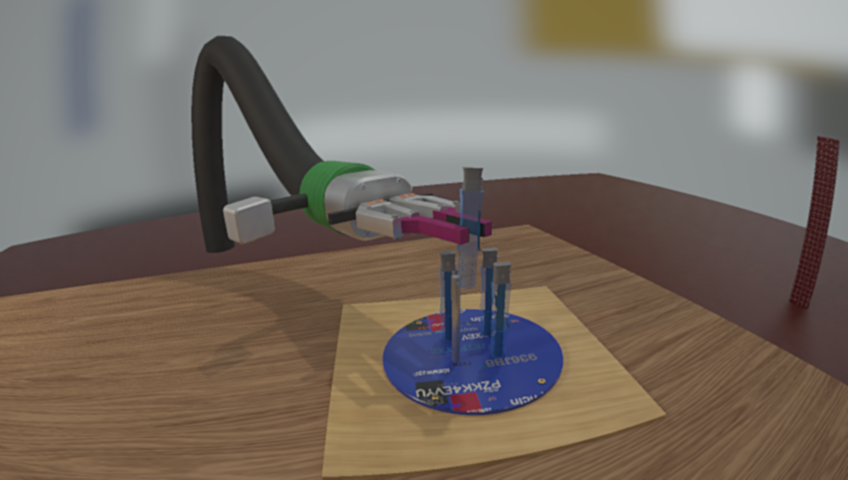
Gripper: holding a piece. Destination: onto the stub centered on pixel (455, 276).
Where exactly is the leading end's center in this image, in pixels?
[466, 285]
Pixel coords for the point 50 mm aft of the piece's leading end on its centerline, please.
[470, 209]
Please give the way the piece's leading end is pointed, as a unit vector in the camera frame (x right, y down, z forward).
[-0.03, 0.96, 0.27]
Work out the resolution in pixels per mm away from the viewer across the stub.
0.6
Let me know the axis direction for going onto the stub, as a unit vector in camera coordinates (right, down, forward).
[0.04, 0.95, 0.30]
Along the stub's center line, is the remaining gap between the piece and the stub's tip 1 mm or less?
yes
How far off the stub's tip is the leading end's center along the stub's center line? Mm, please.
1 mm
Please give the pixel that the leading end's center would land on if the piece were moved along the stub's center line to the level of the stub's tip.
[466, 286]
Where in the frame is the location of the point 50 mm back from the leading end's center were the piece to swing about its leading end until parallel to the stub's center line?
[466, 210]
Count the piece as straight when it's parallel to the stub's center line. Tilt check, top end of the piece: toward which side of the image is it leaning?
Right
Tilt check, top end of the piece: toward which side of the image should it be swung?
Left
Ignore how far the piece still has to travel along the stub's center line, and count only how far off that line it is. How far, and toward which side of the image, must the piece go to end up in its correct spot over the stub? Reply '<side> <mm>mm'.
left 7mm
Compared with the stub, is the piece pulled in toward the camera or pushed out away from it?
Pulled in
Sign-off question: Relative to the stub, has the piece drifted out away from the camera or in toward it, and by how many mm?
In toward the camera, 16 mm
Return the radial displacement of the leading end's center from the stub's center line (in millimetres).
18 mm
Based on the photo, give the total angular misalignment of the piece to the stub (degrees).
4°
